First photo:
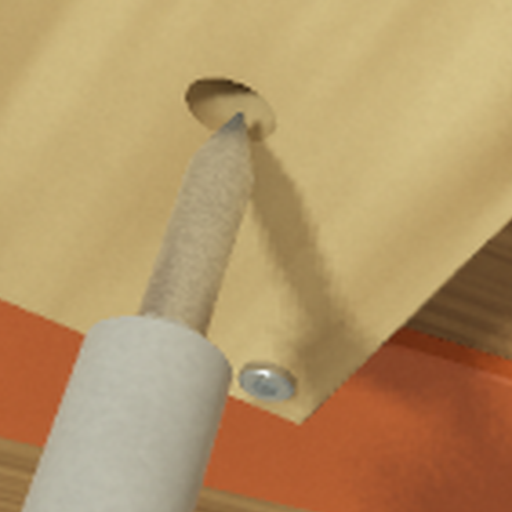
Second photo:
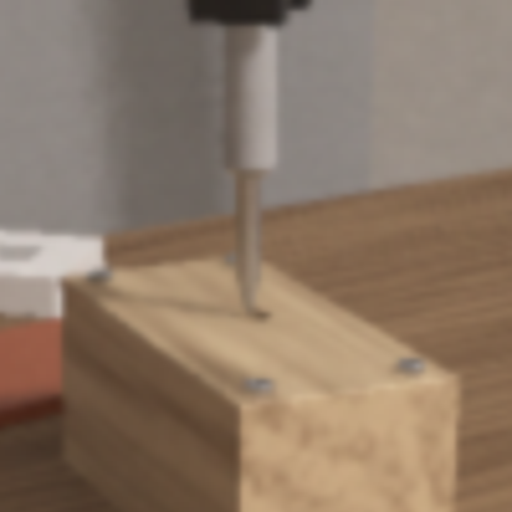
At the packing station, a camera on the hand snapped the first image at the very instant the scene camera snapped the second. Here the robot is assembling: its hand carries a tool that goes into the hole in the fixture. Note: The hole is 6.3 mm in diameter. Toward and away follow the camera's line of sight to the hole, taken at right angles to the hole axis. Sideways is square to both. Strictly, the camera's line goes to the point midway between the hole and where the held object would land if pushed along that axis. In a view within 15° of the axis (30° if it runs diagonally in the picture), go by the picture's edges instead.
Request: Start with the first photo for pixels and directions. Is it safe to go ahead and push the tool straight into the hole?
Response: Yes. It's lined up and straight, so slide it straight in.
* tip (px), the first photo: [240, 115]
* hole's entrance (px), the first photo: [231, 110]
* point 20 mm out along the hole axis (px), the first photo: [169, 296]
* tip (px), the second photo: [248, 315]
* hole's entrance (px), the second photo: [251, 315]
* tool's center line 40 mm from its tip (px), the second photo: [249, 73]
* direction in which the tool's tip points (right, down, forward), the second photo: [-0.01, 0.92, 0.40]
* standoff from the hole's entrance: 0 mm
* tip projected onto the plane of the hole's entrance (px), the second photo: [248, 315]
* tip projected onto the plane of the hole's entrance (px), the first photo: [240, 114]
